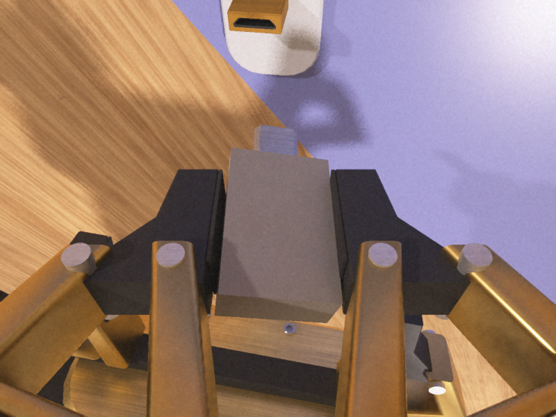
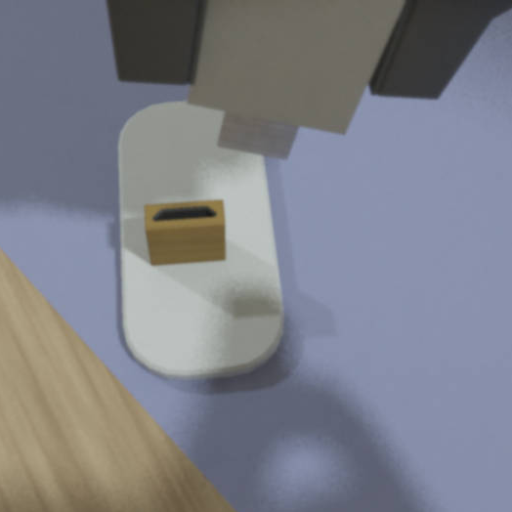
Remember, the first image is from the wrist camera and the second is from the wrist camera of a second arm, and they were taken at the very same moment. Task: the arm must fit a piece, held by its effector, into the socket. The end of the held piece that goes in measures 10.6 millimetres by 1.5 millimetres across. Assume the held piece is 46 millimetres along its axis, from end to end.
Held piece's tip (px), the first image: (276, 129)
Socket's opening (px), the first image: (254, 23)
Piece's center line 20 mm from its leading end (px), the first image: (276, 194)
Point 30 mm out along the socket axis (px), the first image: (229, 92)
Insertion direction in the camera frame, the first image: [0.16, -0.79, 0.59]
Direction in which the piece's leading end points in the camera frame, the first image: [0.00, -0.81, 0.59]
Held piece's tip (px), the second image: (252, 149)
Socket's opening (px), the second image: (184, 213)
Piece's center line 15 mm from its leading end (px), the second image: (273, 80)
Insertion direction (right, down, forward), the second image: [0.00, 0.49, 0.87]
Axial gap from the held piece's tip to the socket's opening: 30.2 mm
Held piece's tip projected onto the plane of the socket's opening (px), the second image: (248, 253)
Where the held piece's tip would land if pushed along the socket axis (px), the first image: (293, 57)

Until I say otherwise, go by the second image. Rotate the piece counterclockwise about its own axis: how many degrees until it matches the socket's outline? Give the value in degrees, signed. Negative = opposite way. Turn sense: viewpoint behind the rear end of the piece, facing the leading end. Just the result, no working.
12

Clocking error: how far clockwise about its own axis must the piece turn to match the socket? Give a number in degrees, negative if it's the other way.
-12

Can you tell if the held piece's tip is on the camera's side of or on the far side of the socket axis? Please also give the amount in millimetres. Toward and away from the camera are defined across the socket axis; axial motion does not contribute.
8.9 mm to the camera's side

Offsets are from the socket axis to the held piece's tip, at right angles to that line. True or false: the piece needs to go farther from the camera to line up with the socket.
True

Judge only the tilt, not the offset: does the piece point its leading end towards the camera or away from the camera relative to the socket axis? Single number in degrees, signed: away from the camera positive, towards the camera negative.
0

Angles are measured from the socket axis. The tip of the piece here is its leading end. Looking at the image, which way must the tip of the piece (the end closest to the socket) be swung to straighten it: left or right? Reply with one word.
right

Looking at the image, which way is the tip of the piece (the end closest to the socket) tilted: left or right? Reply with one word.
left

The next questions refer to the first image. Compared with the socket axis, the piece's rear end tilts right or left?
Right

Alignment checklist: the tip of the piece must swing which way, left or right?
right
